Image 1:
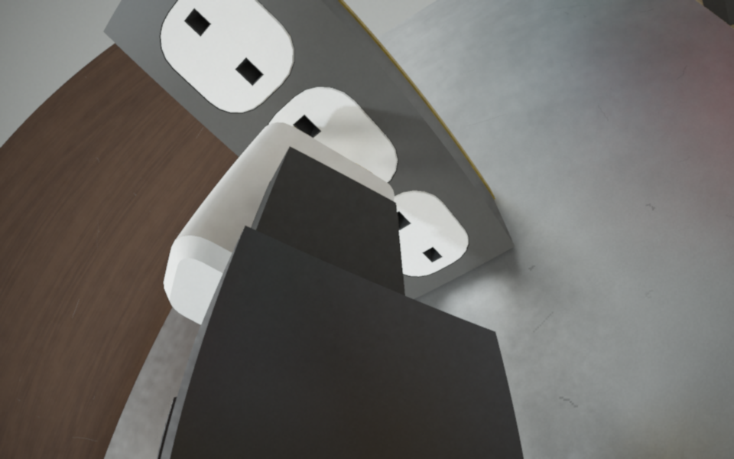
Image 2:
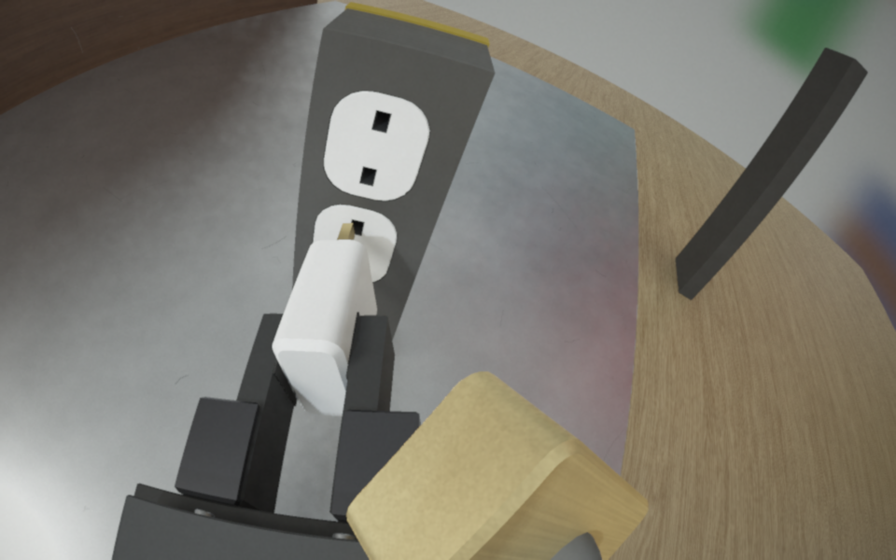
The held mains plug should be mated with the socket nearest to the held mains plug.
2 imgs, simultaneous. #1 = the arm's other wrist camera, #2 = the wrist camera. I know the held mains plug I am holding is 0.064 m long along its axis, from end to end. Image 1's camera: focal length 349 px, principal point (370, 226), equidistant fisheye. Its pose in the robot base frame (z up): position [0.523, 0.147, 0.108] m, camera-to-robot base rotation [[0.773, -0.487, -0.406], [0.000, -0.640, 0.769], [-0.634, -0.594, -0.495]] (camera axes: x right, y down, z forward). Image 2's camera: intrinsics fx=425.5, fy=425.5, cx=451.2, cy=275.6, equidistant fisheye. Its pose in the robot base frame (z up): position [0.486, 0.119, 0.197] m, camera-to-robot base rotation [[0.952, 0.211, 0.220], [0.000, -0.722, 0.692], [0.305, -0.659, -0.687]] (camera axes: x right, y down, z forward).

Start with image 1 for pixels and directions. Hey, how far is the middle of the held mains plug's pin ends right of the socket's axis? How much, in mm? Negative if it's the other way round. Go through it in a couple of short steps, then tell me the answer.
Tip at (330, 153), socket at (331, 152)
Gap along the axis ≈ 3.0 mm
Pushed straight in, it lands at (331, 149)
Its miss has a component of 1.0 px left
Scale that way ≈ 3.22 px/mm
Offset = 1.0 / 3.22 = 0.3 mm
Answer: -0.3
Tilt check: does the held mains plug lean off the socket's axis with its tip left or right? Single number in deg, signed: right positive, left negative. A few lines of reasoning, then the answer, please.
Tip at (330, 153)
10 mm back along its center line: (324, 169)
If it were straight, that would be at (326, 170)
The difference has a component of 2.9 px left
At about 3.59 px/mm, that's 2.9 / 3.59 = 0.8 mm
Its back end leans asin(0.8 / 10) = 5° that way, so its tip points right
Answer: 5
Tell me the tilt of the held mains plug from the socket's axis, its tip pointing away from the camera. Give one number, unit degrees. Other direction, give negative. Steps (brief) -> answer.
If it were straight, the held mains plug would be seen about 28° from end-on
It's seen about 27° from end-on
Its back end leans 28 - 27 = 1° towards the camera, so its tip points away from the camera
Answer: 1
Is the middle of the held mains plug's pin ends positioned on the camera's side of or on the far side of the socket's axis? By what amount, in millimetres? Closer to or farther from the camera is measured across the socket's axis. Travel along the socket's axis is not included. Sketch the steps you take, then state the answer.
Image 1: tip at (330, 153), socket at (331, 152)
Image 2: tip at (353, 251), socket at (352, 247)
Let g be the gap along the axis, d the offset away from image 1's camera, and s the offset to the right in image 1
s ≈ -0.3 mm
In image 1 it looks 0.5 mm out along the axis: 0.47 g + 0.88 d = 0.5
In image 2 it looks 1.4 mm out along the axis: 0.69 g + 0.45 d + 0.56 s = 1.4
Solving: g = 2.9 mm, d = -1.0 mm
Answer: camera's side, 1.0 mm
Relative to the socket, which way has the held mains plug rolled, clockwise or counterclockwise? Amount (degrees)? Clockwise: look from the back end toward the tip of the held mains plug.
counterclockwise, 18°
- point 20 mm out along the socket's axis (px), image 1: (324, 187)
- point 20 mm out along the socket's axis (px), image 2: (343, 284)
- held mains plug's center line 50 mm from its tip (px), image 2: (326, 351)
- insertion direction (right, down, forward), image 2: [0.00, -0.72, 0.69]
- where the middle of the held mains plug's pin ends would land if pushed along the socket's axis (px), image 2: (354, 246)
